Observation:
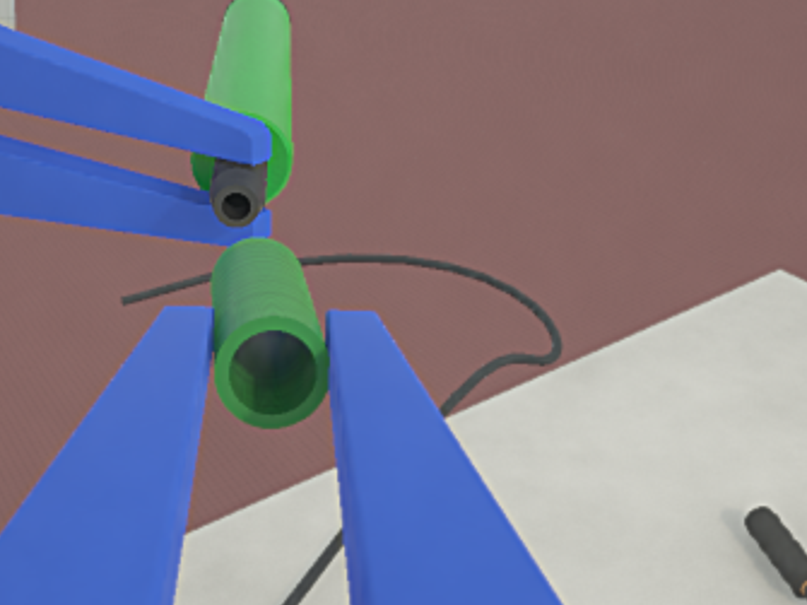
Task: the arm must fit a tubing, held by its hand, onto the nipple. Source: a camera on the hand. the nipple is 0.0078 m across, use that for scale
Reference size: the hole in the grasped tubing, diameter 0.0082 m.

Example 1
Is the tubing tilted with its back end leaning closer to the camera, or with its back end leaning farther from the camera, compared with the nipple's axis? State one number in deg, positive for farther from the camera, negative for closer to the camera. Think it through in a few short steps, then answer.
Leading end at (257, 281)
30 mm back along its center line: (272, 369)
If it were straight, that would be at (250, 411)
The difference has a component of 42.1 px closer to the camera
At about 9.51 px/mm, that's 42.1 / 9.51 = 4.4 mm
Its back end leans asin(4.4 / 30) = 8° that way, so its leading end points farther from the camera
Final answer: -8
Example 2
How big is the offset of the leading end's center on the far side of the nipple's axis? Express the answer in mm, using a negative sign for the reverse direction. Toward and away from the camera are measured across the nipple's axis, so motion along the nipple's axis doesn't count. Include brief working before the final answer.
Leading end at (257, 281), nipple at (236, 206)
Gap along the axis ≈ 17.6 mm
Pushed straight on, it lands at (260, 227)
Its miss has a component of 18.7 px farther from the camera
Scale that way ≈ 7.06 px/mm
Offset = 18.7 / 7.06 = 2.6 mm
Final answer: 2.6
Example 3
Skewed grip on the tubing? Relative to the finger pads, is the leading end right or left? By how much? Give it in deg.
4 deg left
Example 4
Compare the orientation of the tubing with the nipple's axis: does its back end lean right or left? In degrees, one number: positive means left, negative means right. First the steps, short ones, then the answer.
Leading end at (257, 281)
30 mm back along its center line: (272, 369)
If it were straight, that would be at (250, 411)
The difference has a component of 18.5 px right
At about 10.6 px/mm, that's 18.5 / 10.6 = 1.7 mm
Its back end leans asin(1.7 / 30) = 3° that way, so its leading end points left
Final answer: -3
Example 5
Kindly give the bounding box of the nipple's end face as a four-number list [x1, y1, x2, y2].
[213, 184, 259, 228]
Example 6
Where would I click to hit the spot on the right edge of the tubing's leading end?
(302, 284)
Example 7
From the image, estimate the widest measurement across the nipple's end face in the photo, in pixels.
46
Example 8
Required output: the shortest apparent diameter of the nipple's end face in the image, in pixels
43
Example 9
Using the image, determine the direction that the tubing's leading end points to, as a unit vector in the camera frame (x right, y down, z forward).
[-0.07, -0.14, 0.99]
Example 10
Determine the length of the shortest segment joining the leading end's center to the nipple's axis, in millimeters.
4.3
